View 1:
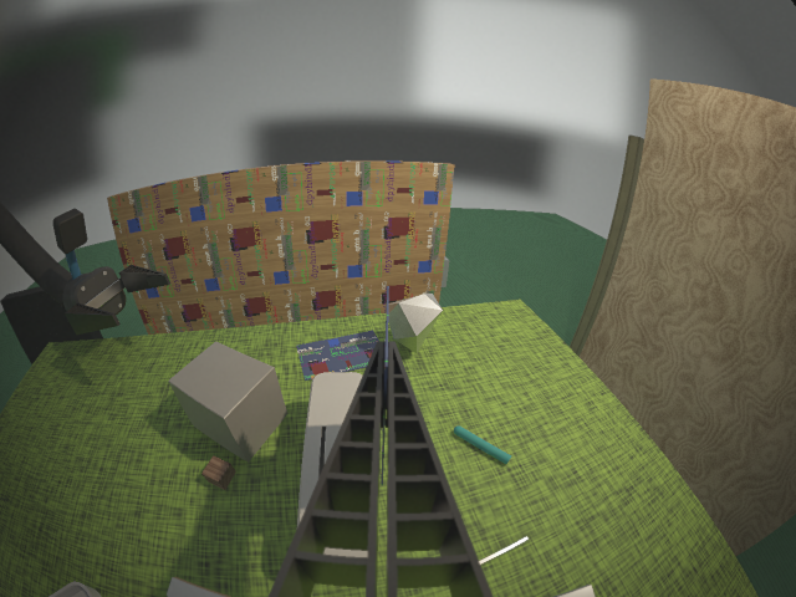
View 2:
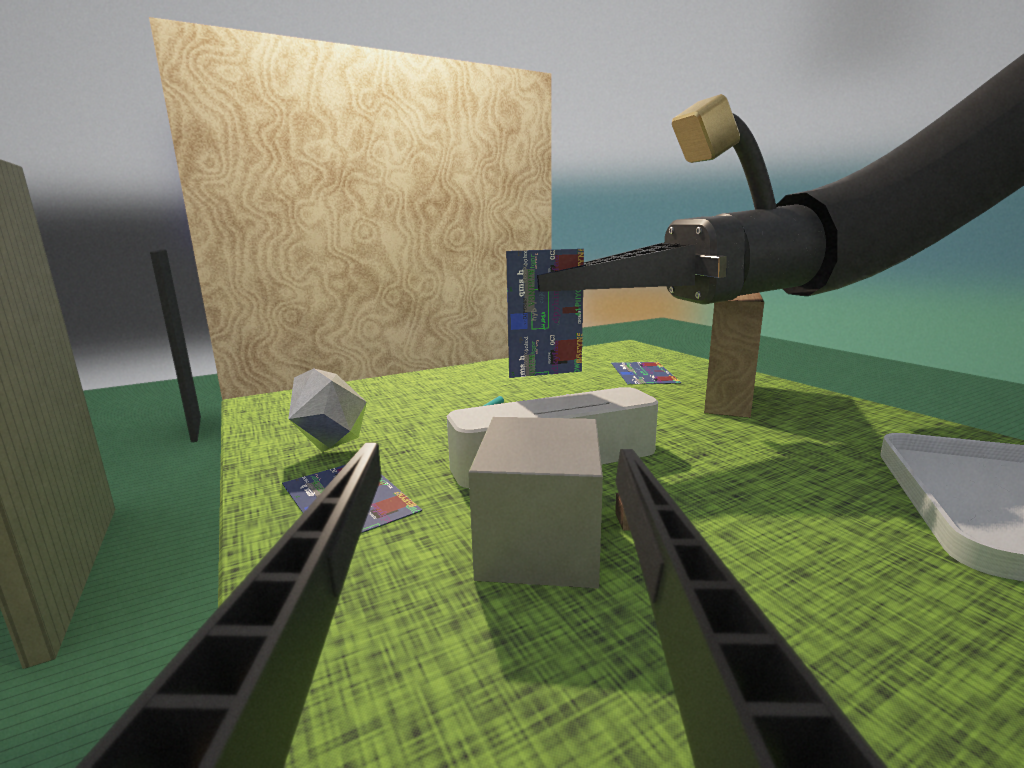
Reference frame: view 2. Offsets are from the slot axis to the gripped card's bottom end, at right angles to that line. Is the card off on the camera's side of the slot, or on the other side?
the other side
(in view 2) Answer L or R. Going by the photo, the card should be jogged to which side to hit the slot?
R
